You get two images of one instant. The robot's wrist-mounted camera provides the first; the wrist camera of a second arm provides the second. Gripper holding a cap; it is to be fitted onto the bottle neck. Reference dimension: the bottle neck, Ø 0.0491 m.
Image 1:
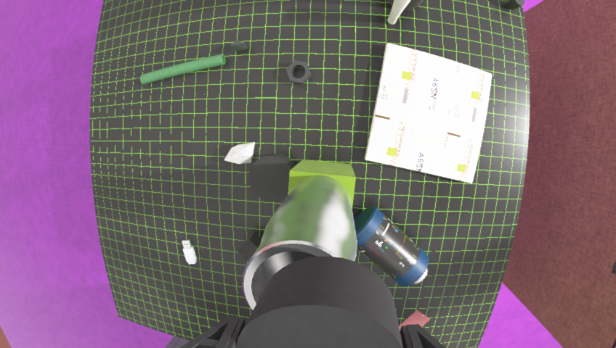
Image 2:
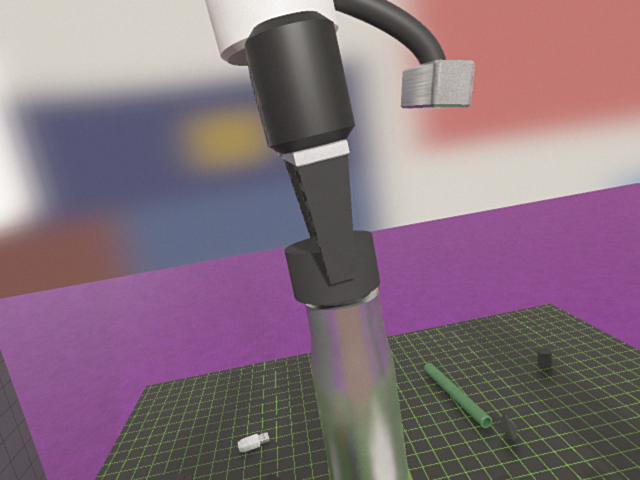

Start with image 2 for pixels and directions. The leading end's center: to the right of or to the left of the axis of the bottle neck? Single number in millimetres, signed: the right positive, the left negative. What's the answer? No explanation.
-1.9

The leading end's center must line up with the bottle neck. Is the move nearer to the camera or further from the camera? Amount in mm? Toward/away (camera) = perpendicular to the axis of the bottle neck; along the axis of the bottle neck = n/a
further, 13.6 mm

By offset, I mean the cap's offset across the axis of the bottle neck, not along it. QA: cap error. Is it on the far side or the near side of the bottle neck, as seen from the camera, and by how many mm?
Near side, 13.6 mm

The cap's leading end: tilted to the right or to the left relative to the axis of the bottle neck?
right

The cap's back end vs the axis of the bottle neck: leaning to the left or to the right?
left

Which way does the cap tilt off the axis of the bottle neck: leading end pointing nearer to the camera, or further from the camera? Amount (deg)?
nearer, 2°
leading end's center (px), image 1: (327, 313)
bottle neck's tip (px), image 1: (297, 293)
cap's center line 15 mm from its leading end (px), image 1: (323, 338)
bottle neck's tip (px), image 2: (341, 293)
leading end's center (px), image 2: (337, 288)
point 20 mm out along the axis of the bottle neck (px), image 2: (336, 264)
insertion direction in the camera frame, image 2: [0.16, 0.96, 0.22]
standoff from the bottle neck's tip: 8.5 mm
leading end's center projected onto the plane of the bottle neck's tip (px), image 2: (339, 301)
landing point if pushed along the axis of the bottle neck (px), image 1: (327, 302)

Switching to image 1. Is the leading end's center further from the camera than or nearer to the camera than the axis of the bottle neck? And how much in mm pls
further, 2.2 mm

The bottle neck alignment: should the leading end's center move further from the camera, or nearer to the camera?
nearer
